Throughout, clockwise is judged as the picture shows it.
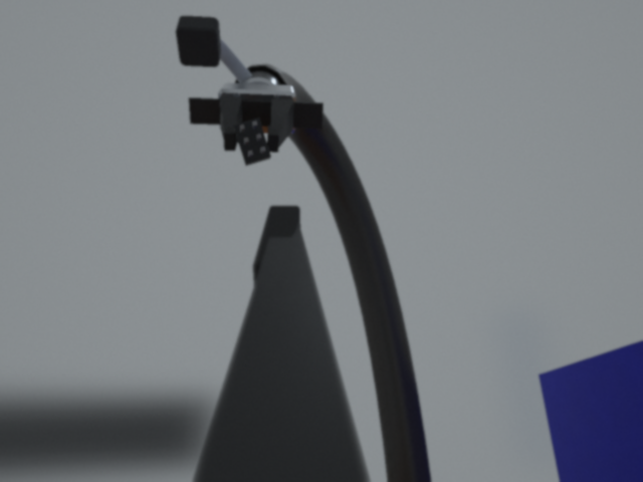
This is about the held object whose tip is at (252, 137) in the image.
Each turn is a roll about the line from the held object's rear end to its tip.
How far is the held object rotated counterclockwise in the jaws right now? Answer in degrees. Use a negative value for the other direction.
+18

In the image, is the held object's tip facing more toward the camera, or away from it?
Toward

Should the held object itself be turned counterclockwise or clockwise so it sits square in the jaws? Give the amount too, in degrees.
Clockwise, 18°
